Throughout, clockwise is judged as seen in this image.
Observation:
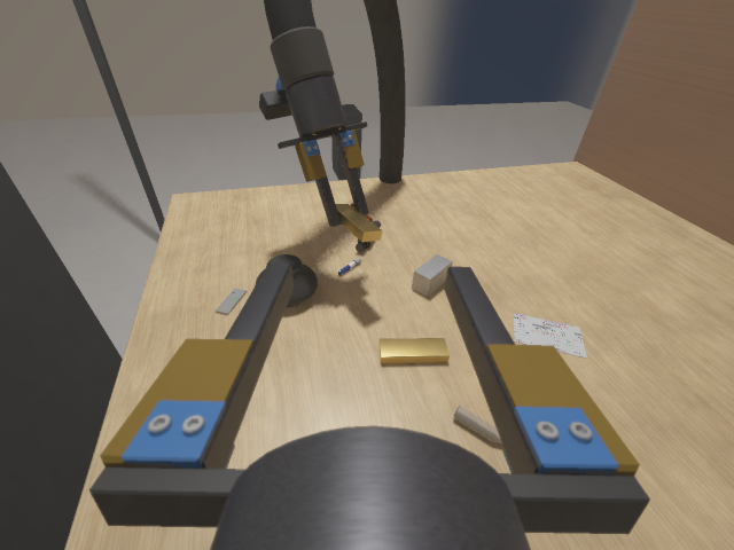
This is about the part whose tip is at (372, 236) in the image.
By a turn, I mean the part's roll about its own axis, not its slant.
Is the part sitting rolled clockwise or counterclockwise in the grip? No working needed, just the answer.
clockwise
